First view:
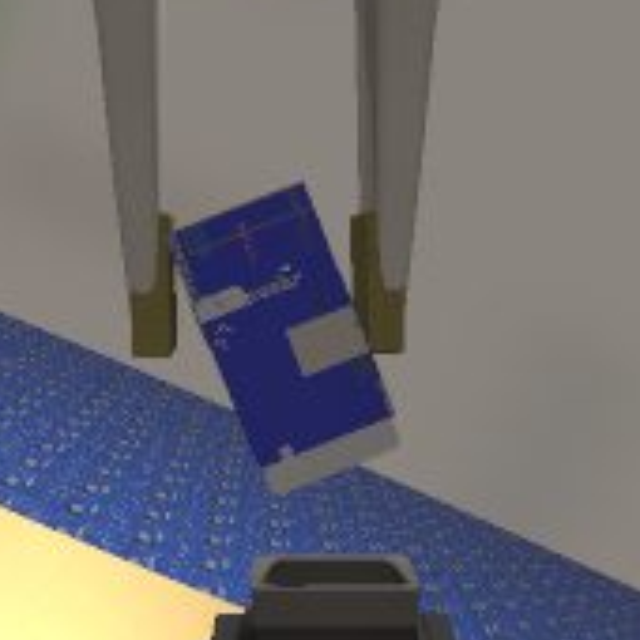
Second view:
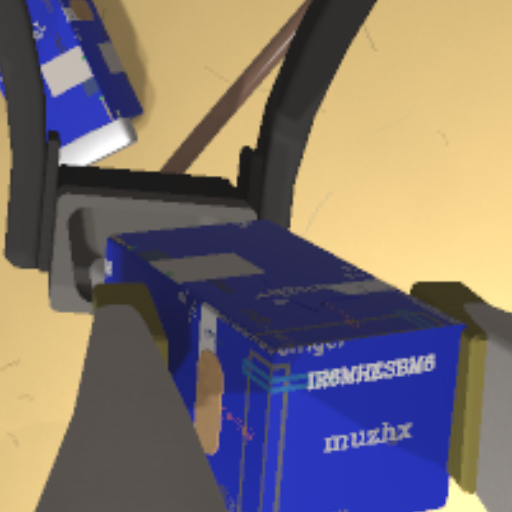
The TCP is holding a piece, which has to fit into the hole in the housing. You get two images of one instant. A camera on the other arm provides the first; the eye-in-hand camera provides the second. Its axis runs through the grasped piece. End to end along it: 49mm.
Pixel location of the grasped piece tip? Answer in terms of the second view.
(166, 291)
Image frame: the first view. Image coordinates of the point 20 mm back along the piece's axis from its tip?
(294, 364)
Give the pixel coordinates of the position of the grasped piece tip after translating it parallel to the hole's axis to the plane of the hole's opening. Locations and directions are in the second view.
(153, 258)
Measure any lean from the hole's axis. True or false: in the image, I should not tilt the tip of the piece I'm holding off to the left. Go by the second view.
True
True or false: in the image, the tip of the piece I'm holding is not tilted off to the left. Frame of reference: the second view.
False
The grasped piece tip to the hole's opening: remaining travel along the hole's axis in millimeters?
20.5 mm
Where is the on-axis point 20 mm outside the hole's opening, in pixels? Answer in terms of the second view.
(164, 292)
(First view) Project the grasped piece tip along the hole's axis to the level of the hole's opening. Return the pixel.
(332, 572)
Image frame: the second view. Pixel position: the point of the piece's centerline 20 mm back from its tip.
(236, 341)
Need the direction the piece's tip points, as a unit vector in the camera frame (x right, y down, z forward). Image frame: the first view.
[0.37, 0.91, 0.19]
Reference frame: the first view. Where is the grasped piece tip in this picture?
(334, 466)
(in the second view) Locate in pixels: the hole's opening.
(152, 260)
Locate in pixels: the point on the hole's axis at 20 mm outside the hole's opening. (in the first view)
(335, 469)
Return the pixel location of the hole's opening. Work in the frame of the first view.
(333, 571)
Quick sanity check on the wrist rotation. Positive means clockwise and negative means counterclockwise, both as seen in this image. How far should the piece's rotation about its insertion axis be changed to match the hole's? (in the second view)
4°
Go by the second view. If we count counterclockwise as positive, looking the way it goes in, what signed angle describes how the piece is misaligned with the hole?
4°
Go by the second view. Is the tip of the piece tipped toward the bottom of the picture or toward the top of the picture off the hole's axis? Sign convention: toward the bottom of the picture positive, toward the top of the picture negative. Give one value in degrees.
-5
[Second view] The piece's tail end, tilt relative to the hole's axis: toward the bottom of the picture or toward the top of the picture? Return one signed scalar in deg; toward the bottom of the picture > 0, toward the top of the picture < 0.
5
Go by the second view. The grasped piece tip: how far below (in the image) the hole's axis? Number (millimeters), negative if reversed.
-0.3
